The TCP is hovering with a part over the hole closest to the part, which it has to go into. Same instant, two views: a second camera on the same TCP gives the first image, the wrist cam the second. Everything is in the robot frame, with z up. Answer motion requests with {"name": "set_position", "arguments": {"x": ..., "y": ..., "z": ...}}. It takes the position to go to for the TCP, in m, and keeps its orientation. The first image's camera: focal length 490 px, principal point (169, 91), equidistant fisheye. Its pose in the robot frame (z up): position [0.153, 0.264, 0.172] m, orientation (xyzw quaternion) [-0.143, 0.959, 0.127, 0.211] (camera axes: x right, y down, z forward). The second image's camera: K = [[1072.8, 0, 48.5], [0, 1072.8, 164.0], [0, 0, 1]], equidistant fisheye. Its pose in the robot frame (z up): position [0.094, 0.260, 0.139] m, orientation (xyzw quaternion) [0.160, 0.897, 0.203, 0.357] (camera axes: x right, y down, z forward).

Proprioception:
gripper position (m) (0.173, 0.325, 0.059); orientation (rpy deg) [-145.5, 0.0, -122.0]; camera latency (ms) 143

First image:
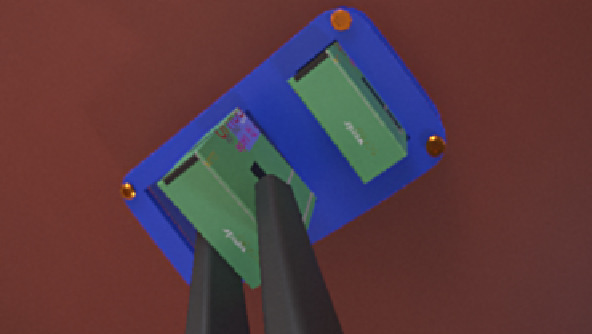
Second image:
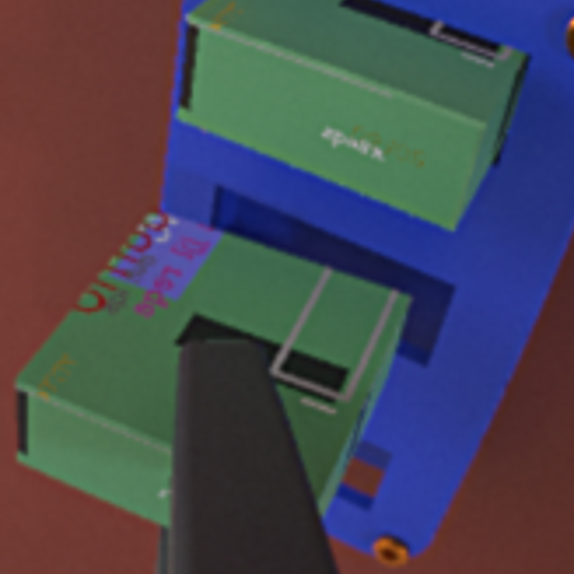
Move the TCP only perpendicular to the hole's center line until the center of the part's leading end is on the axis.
{"name": "set_position", "arguments": {"x": 0.173, "y": 0.331, "z": 0.059}}
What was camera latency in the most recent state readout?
143 ms
